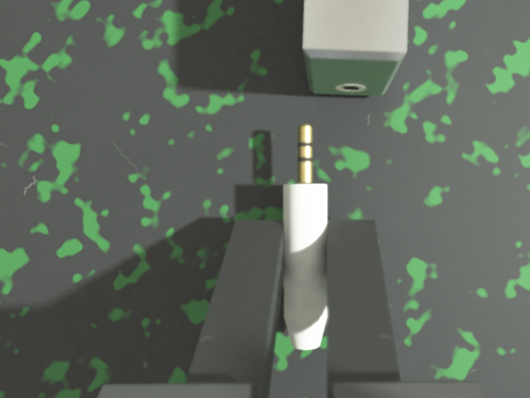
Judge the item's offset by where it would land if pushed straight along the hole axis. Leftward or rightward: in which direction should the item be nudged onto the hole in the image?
Rightward
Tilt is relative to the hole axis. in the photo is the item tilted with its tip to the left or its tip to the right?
left
